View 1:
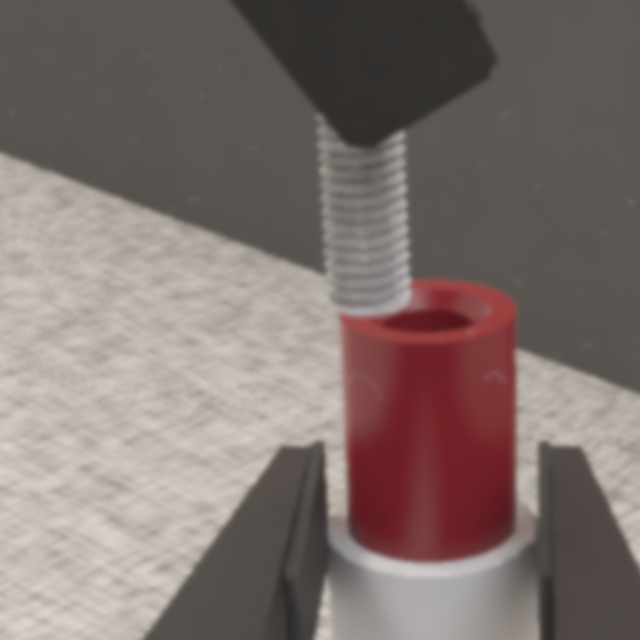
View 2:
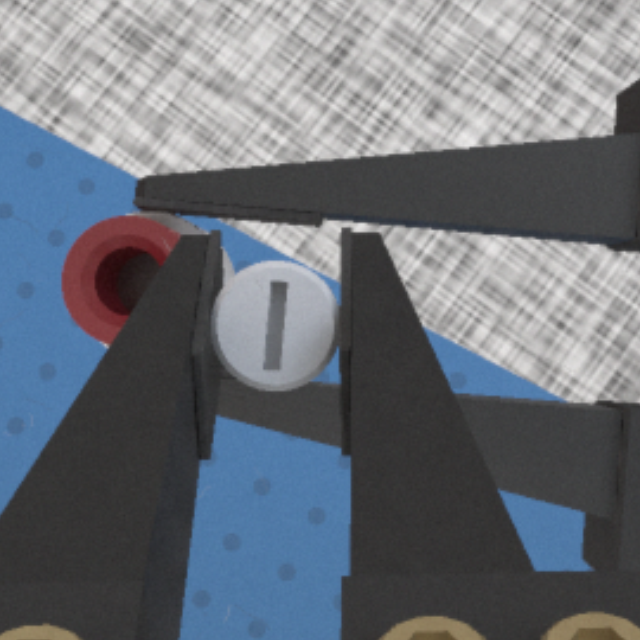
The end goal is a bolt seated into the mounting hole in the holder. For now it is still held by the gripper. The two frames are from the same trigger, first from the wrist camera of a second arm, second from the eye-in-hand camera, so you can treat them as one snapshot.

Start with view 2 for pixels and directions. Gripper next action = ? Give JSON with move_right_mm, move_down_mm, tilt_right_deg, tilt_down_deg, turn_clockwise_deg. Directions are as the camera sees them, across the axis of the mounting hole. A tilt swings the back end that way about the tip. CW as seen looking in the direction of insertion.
{"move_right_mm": -15.0, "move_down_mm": -3.8, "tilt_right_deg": 0, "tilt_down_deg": -1, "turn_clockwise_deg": 0}
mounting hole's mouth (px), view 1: [427, 310]
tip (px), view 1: [368, 302]
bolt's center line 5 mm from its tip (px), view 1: [365, 221]
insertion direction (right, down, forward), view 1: [0.00, 0.91, 0.41]
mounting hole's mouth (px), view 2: [127, 281]
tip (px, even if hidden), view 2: [290, 323]
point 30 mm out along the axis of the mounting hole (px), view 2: [70, 270]
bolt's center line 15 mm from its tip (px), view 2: [282, 324]
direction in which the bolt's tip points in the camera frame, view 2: [-0.02, 0.05, 1.00]
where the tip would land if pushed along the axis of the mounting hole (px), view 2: [293, 323]
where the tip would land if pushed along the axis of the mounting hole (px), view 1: [372, 400]
